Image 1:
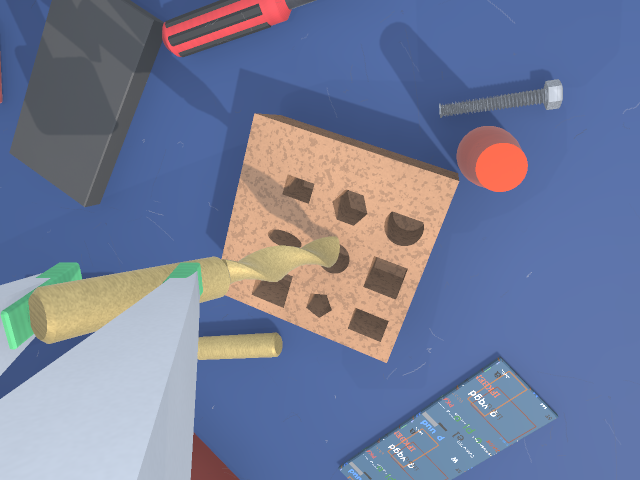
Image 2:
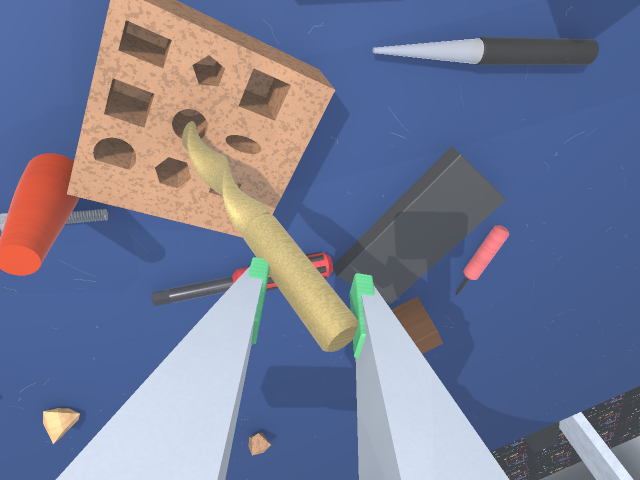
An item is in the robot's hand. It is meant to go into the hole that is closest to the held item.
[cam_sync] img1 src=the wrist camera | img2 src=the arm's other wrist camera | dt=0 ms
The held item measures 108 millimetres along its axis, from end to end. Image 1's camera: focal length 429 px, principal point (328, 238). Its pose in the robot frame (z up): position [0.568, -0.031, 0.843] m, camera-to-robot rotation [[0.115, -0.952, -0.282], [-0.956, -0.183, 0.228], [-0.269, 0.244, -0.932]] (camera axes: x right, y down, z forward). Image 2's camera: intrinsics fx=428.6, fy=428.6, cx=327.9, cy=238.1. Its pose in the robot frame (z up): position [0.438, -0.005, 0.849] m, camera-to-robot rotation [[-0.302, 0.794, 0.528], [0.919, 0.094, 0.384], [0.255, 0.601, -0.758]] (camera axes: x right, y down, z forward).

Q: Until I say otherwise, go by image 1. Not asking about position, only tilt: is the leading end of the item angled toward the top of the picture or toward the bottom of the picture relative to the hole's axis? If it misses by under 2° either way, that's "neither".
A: Down

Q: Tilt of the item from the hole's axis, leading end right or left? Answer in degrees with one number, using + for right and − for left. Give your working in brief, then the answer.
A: Leading end at (333, 250)
50 mm back along its center line: (243, 271)
If it were straight, that would be at (291, 294)
The difference has a component of 52.9 px left
At about 2.96 px/mm, that's 52.9 / 2.96 = 17.9 mm
Its rear end leans asin(17.9 / 50) = 21° that way, so its leading end points right
=> 21

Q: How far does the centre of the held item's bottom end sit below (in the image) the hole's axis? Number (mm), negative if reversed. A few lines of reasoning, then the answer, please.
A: Leading end at (333, 250), hole at (333, 258)
Gap along the axis ≈ 1.2 mm
Pushed straight in, it lands at (334, 250)
Its miss has a component of 8.2 px toward the top of the picture
Scale that way ≈ 2.29 px/mm
Offset = 8.2 / 2.29 = 3.6 mm
=> -3.6

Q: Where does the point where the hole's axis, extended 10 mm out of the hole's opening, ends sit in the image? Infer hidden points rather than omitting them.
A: (327, 265)

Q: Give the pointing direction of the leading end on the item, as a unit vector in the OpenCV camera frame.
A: [0.59, -0.11, 0.80]

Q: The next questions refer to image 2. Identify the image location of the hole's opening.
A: (190, 125)

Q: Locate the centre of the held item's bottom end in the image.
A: (189, 135)

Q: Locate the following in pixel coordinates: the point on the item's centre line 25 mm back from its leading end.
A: (214, 169)

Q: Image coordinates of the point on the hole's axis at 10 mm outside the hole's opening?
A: (190, 136)

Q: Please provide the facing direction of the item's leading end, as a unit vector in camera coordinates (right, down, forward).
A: [-0.56, -0.64, 0.53]

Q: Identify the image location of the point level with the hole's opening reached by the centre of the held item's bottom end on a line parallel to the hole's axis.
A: (189, 133)

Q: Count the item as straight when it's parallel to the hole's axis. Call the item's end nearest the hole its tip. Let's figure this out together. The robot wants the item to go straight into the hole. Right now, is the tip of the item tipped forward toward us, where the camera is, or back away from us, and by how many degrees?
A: Forward toward us, 7 degrees.

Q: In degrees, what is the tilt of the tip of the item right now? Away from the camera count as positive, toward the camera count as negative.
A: -7°
